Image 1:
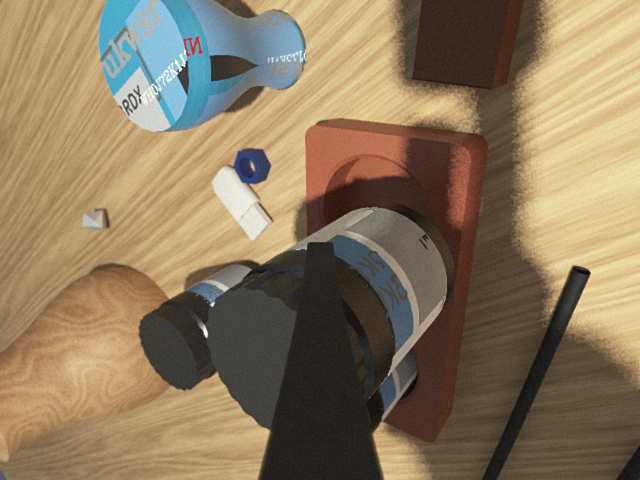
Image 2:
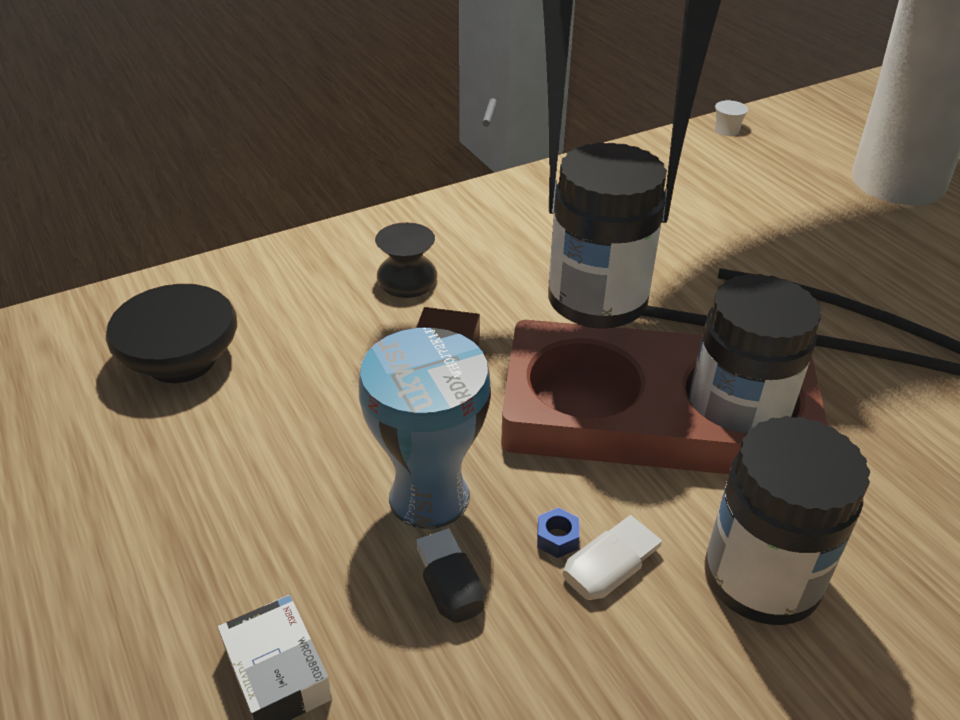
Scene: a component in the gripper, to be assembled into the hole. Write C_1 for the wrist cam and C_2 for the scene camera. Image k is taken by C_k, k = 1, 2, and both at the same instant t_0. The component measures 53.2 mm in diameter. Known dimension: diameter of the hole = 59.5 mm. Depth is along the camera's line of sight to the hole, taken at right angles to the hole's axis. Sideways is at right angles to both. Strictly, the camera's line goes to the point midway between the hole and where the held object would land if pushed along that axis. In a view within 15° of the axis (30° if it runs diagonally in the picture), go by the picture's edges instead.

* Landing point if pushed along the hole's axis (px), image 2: (591, 344)
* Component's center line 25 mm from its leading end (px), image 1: (362, 288)
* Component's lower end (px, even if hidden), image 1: (392, 262)
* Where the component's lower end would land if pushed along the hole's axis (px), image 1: (424, 236)
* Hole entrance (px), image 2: (585, 376)
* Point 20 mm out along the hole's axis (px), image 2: (589, 347)
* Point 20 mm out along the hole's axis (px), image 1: (350, 233)
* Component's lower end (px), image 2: (597, 299)

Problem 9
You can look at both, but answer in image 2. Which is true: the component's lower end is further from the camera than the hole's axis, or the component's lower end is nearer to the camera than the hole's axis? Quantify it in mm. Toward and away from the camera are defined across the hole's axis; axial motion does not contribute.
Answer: Further, 27 mm
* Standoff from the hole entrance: 31 mm
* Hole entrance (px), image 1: (372, 219)
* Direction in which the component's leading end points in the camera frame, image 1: [0.56, -0.35, 0.75]
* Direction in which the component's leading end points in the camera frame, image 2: [-0.01, 0.75, 0.66]

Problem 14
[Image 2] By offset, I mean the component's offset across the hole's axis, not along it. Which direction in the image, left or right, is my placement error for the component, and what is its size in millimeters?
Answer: Right, 1 mm

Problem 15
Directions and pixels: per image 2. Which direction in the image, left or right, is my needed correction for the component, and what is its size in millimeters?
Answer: Left, 1 mm

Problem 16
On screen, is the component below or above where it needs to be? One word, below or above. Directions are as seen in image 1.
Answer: below

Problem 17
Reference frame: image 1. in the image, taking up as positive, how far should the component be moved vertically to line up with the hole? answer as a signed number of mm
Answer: +21 mm
